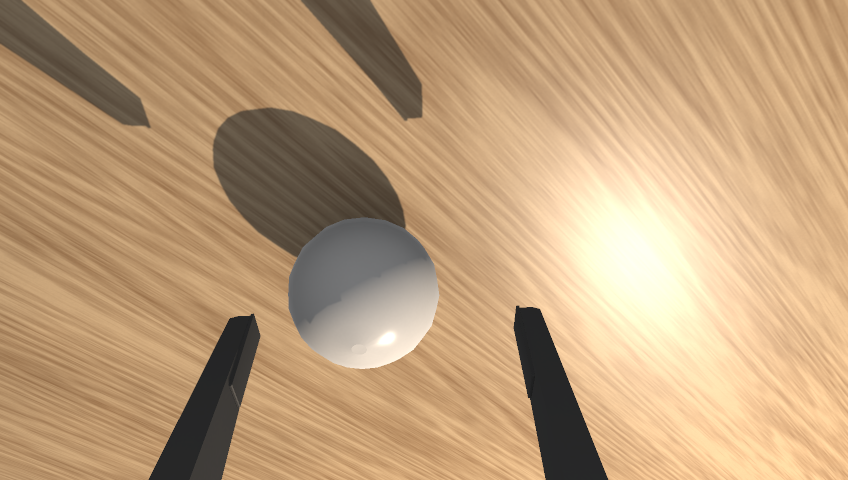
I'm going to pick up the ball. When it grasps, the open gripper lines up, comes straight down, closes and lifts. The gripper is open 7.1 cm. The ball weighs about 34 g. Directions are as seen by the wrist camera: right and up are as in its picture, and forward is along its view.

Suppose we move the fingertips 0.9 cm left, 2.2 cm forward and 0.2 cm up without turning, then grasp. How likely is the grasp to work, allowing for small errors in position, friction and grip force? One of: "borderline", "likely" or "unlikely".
likely
